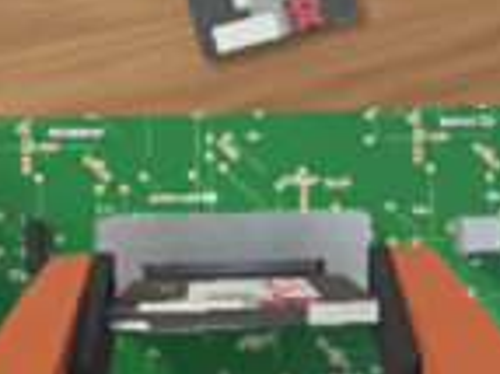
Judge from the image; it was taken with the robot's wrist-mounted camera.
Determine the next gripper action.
It's lined up and straight, so guide it straight in.
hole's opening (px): (234, 271)
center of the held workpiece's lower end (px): (237, 286)
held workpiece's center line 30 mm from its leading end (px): (243, 314)
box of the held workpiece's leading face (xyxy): [132, 273, 343, 298]
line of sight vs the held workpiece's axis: 5°
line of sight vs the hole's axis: 4°
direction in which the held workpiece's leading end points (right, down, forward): [-0.05, 0.13, 0.99]
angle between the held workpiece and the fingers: 21°
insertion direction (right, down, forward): [-0.05, 0.13, 0.99]
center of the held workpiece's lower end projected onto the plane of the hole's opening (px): (234, 270)
